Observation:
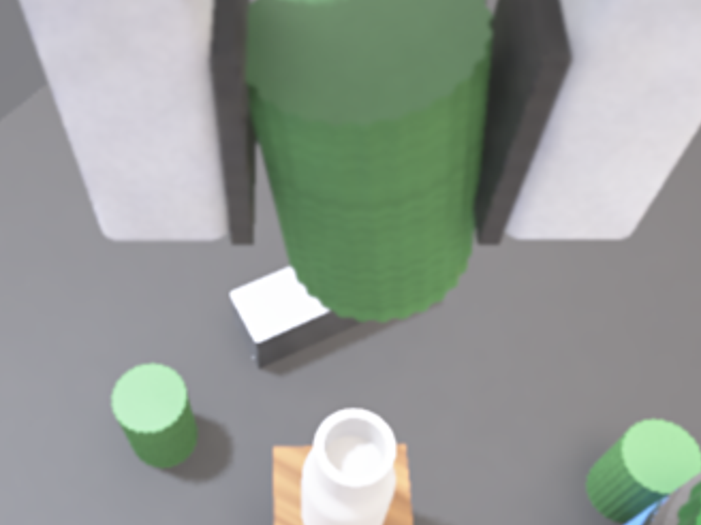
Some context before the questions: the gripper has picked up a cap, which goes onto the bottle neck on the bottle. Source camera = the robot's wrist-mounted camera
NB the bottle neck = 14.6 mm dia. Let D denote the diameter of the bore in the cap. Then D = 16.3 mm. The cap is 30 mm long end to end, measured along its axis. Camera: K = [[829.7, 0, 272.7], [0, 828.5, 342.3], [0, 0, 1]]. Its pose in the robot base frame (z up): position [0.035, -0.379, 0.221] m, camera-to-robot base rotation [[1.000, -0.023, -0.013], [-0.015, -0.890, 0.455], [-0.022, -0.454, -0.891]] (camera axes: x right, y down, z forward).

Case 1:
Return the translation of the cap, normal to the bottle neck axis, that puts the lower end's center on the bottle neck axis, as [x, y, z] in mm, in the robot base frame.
[1.9, 0.7, 0.0]
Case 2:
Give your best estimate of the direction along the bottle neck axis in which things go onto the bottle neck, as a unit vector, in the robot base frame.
[0.00, 0.00, -1.00]
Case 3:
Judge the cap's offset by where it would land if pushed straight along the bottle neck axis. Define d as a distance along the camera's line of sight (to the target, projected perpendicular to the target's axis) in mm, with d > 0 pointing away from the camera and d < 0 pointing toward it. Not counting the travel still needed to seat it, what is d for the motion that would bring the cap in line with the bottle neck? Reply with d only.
1.1
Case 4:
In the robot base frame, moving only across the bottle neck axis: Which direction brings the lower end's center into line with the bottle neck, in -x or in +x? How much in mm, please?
+x, 1.9 mm
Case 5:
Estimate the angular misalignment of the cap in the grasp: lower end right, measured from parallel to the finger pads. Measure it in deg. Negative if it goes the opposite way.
8
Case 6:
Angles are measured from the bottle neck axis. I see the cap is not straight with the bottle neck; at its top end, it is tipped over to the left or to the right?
It is tipped to the left.
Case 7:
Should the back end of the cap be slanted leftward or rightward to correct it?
It should be slanted rightward.
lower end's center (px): x=378, y=242
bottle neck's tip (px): x=355, y=446
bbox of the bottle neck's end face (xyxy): [315, 409, 394, 484]
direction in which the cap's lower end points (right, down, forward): [0.16, 0.47, 0.87]
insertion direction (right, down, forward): [0.02, 0.45, 0.89]
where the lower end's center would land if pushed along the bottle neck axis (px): x=344, y=450
